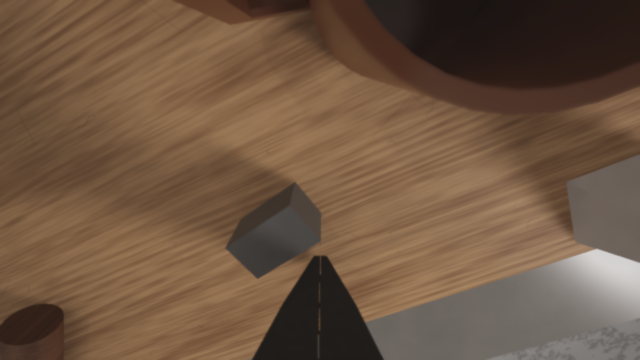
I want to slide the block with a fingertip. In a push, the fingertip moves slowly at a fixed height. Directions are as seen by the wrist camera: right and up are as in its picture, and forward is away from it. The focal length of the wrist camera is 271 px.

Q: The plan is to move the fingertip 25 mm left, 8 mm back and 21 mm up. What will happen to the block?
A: It slides, and turns clockwise by about 35° (seen from above).
